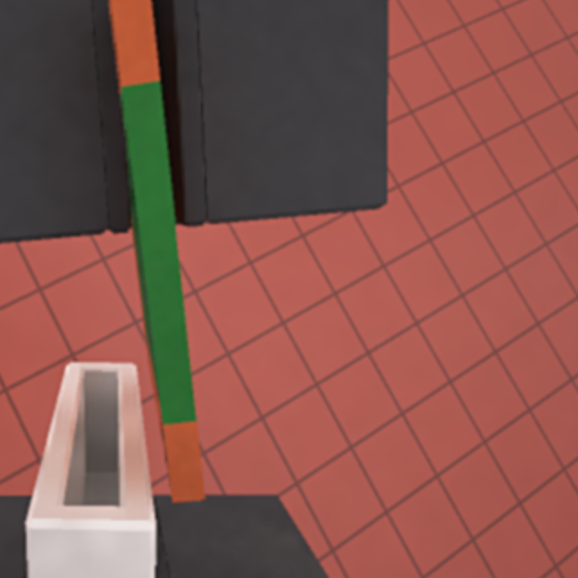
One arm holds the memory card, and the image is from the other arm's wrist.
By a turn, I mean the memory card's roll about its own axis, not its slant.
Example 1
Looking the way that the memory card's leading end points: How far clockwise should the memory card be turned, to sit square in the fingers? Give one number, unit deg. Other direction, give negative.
-7
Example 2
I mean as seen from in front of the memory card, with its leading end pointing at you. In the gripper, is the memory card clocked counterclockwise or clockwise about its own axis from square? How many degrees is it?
counterclockwise, 7 degrees
